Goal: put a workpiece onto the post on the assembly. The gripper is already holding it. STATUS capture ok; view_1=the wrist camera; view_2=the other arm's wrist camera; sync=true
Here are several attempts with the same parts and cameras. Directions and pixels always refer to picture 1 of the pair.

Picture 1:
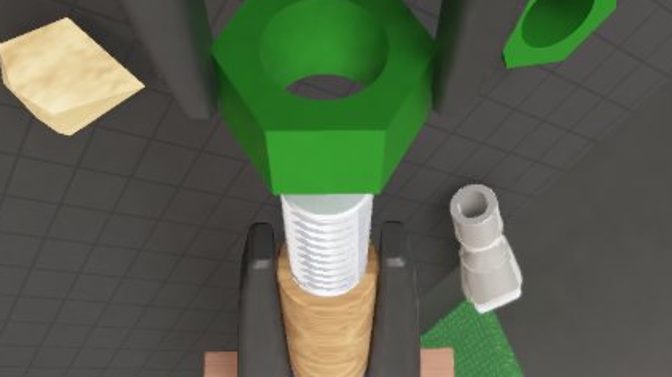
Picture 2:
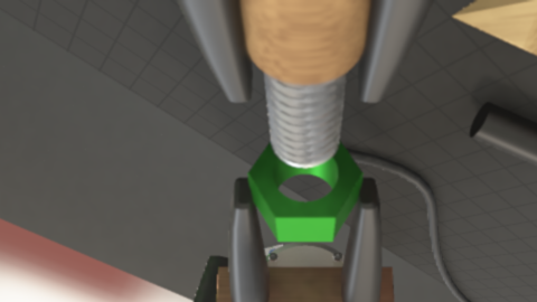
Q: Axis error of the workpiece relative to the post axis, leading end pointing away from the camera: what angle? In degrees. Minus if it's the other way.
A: 0.0

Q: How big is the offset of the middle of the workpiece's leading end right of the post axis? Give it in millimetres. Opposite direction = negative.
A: 0.0

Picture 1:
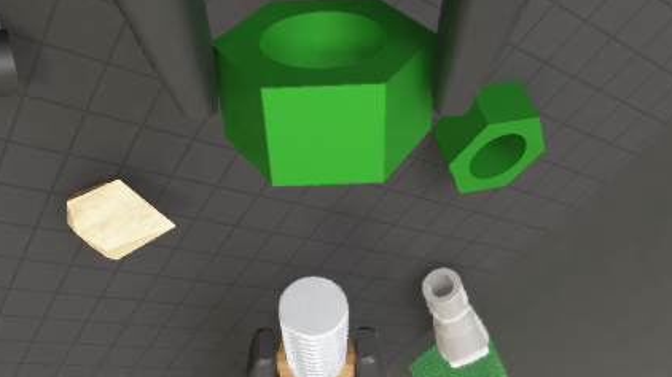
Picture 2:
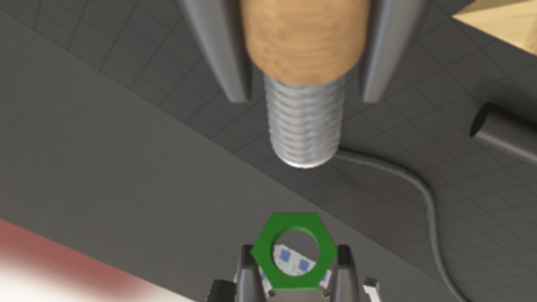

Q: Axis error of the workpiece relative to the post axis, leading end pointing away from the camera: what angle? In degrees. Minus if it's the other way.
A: -20.6

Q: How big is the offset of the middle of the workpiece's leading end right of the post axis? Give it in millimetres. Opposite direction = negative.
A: 4.5

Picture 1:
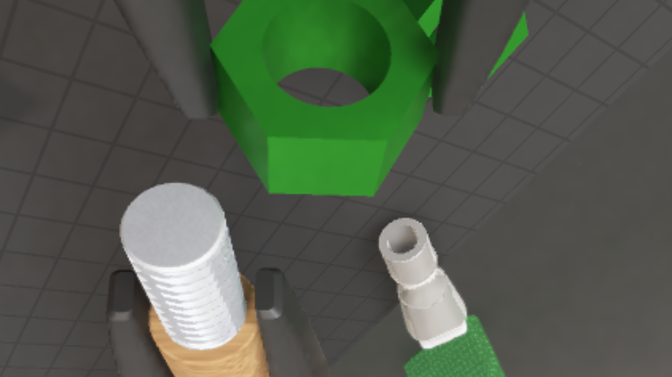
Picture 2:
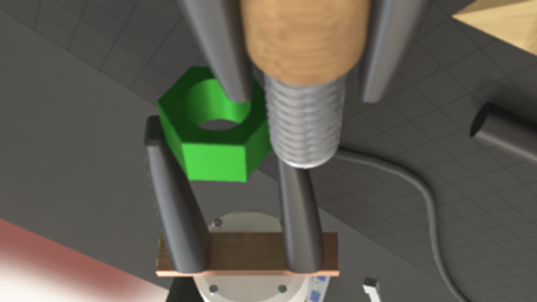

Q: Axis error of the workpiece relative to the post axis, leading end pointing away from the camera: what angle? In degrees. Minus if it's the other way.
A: 6.5

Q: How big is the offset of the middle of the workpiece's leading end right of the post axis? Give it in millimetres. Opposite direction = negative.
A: 30.1
